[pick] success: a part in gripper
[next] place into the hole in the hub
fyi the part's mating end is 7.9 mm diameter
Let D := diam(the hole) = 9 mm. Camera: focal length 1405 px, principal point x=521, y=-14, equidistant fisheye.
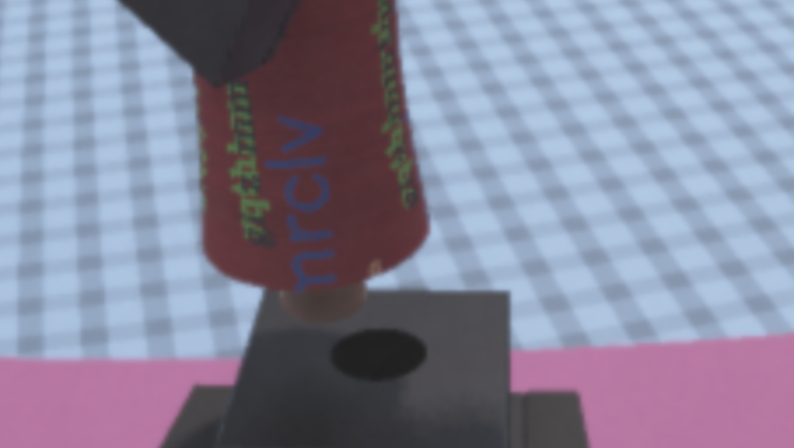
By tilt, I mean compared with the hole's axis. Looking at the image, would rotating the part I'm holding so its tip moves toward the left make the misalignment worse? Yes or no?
No
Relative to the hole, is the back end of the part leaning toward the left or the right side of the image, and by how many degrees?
Toward the left side, 3 degrees
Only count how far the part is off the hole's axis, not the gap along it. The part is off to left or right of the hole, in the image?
Left
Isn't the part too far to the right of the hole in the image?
No
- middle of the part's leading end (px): x=324, y=301
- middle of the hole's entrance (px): x=378, y=353
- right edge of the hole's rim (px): x=427, y=350
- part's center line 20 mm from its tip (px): x=300, y=100
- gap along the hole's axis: 5.6 mm
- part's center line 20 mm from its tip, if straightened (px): x=311, y=98
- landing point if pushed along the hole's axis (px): x=328, y=352
